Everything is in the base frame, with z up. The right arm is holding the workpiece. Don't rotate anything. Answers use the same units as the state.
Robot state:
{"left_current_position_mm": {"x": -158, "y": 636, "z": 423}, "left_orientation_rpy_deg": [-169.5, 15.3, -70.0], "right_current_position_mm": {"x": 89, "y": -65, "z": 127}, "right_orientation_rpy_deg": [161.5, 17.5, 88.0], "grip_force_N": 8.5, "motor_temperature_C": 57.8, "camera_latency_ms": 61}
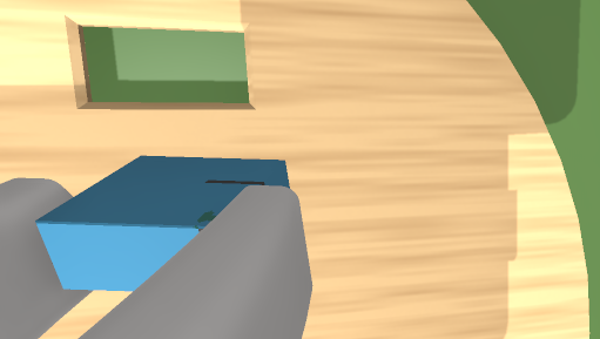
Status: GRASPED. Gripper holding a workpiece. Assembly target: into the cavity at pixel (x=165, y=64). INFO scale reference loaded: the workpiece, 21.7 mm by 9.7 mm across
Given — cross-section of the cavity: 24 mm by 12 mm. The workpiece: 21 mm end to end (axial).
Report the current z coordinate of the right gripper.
127
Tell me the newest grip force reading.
8.5 N
